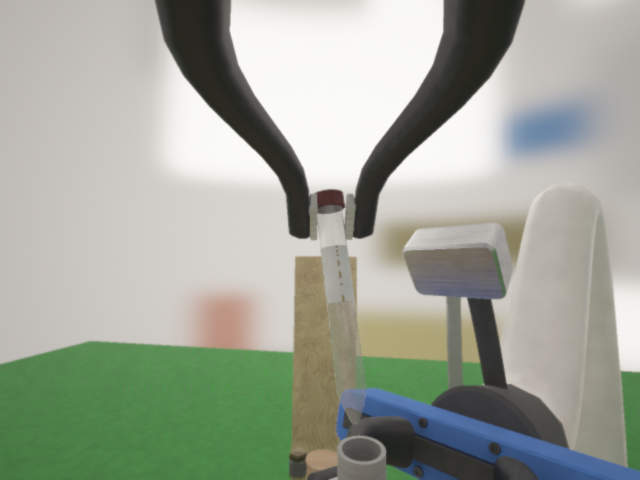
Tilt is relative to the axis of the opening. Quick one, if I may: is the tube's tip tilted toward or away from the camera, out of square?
Toward

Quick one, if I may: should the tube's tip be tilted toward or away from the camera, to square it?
Away

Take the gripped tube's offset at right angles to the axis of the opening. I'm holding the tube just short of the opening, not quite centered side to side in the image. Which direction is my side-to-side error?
Leftward.

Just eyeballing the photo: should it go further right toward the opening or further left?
It should go further right.

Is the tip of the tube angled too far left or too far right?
Too far right

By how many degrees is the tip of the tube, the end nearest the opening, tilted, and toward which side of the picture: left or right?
7° to the right
